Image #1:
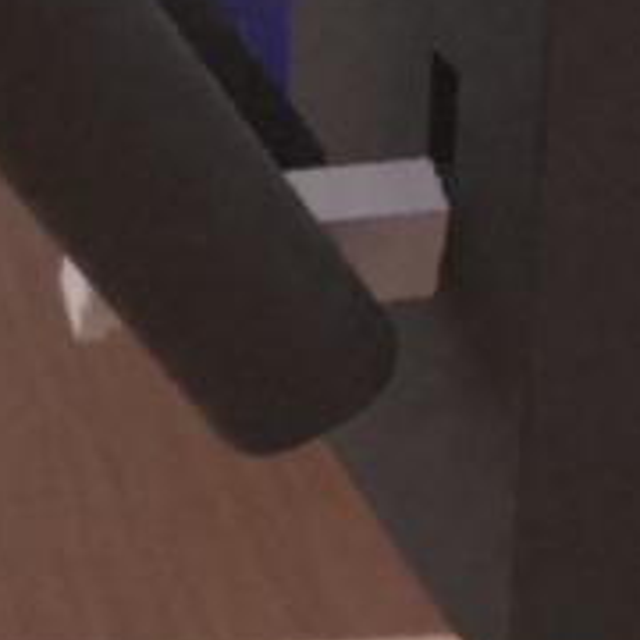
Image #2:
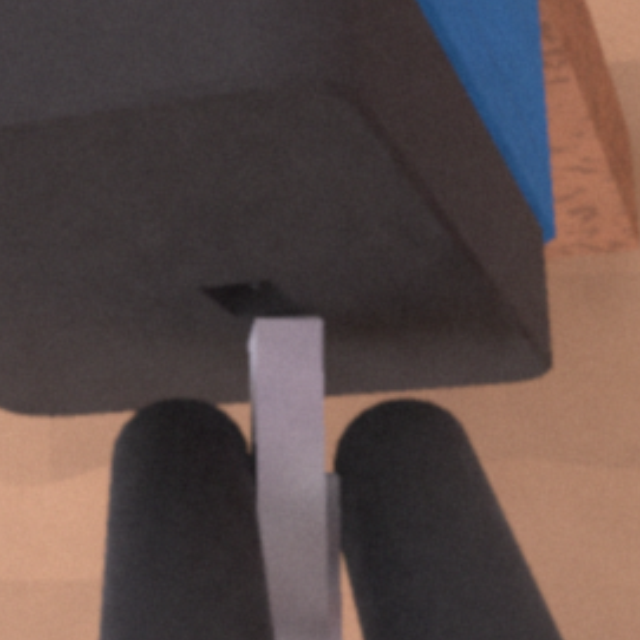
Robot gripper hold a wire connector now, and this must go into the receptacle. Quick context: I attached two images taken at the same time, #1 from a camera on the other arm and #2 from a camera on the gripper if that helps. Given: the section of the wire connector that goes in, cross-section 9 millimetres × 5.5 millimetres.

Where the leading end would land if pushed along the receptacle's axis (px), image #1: x=438, y=226
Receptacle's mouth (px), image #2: x=251, y=299
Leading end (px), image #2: x=284, y=327

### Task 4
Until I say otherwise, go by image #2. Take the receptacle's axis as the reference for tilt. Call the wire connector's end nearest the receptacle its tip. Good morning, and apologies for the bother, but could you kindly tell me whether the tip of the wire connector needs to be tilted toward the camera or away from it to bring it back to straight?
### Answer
Away
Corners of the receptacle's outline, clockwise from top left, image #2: x=196, y=287, x=268, y=280, x=303, y=310, x=235, y=316
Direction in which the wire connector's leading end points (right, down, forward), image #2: [0.01, -0.96, 0.28]

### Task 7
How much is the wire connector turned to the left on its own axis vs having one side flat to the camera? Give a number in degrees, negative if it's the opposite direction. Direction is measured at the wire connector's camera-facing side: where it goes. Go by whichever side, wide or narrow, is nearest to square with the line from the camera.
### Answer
-4.5

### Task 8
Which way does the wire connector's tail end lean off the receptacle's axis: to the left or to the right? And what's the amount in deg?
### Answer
0.2° left
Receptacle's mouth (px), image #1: x=442, y=119
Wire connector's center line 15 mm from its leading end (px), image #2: x=287, y=504
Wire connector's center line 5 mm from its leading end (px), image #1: x=370, y=233

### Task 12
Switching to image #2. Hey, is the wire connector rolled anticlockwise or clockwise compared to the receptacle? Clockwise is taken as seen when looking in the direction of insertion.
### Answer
Clockwise
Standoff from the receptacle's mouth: 0 mm
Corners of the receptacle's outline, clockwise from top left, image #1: x=431, y=46, x=458, y=72, x=453, y=193, x=426, y=165
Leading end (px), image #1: x=434, y=226

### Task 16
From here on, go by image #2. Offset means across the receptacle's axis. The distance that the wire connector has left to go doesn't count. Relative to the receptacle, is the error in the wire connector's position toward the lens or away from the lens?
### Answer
Away from the lens

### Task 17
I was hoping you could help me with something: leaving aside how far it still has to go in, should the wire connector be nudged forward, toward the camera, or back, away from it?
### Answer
forward
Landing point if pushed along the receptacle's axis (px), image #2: x=284, y=324
